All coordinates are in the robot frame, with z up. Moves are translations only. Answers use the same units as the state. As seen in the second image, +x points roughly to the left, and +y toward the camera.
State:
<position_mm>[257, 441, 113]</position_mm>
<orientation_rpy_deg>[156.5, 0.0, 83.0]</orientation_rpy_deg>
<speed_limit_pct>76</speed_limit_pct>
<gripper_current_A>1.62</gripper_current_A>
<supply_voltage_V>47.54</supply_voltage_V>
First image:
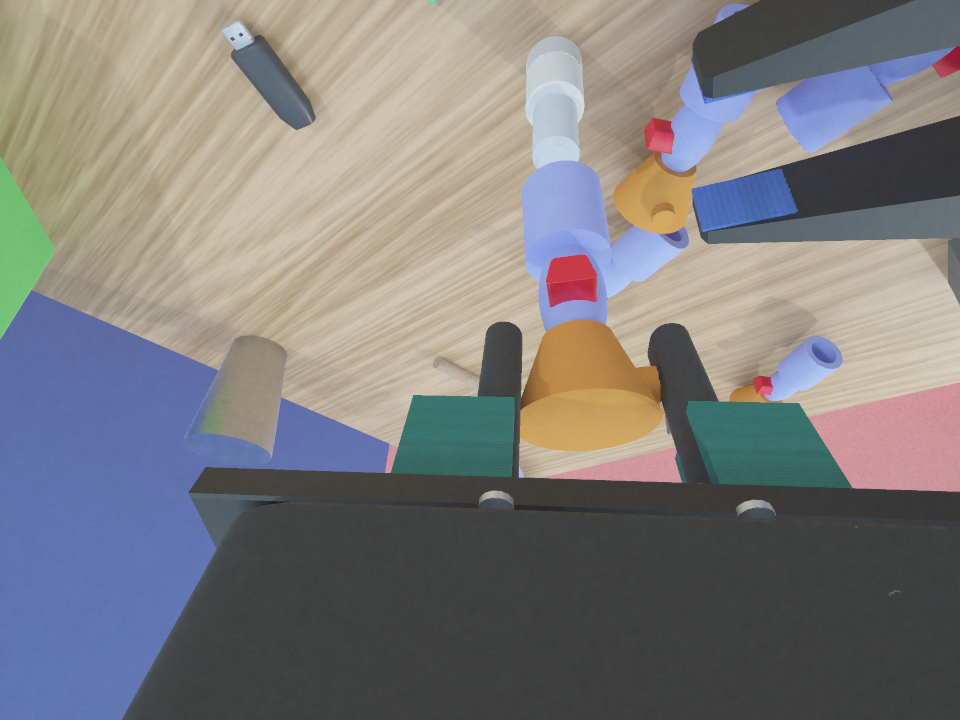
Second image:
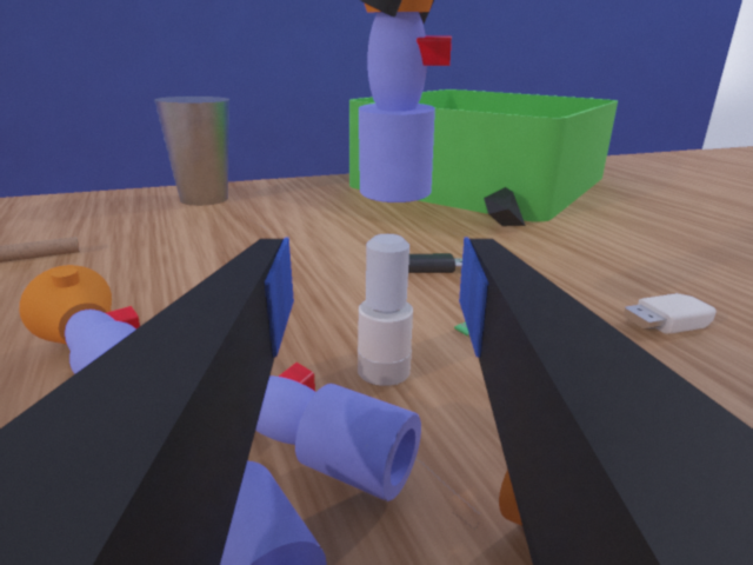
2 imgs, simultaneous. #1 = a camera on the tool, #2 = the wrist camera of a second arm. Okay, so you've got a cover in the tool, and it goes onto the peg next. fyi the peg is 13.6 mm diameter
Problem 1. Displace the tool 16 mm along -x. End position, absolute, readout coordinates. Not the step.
[241, 441, 113]

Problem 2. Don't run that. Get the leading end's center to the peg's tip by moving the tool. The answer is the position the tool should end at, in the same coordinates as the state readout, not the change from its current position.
[259, 440, 97]
